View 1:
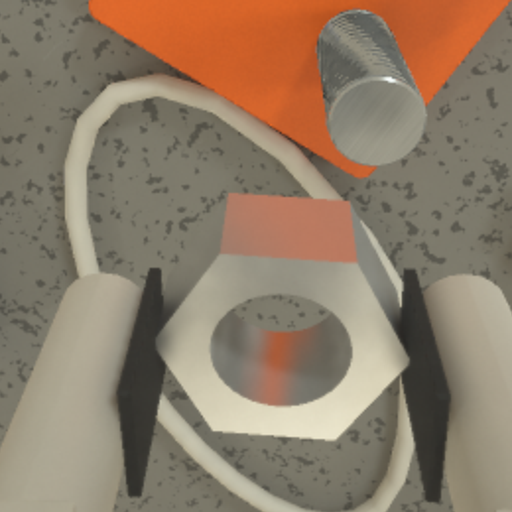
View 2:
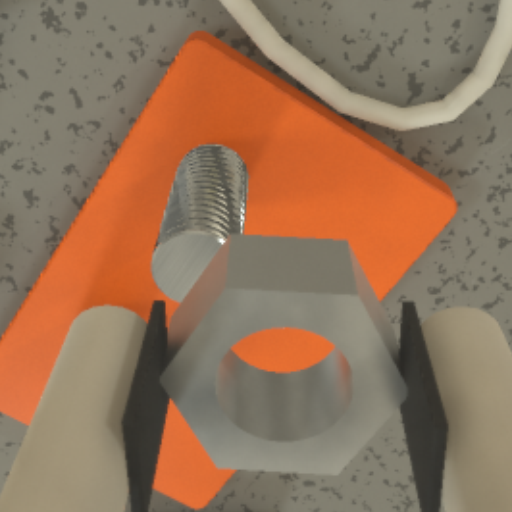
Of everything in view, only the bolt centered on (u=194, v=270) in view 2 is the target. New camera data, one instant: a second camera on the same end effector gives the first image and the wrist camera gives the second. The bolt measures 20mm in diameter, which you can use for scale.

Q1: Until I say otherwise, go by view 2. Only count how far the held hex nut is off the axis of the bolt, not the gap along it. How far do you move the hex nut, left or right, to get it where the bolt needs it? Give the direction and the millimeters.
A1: 17.3 mm left
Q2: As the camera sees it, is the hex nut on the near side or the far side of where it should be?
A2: the near side
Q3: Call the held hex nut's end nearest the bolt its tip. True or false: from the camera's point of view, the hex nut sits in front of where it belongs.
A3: True
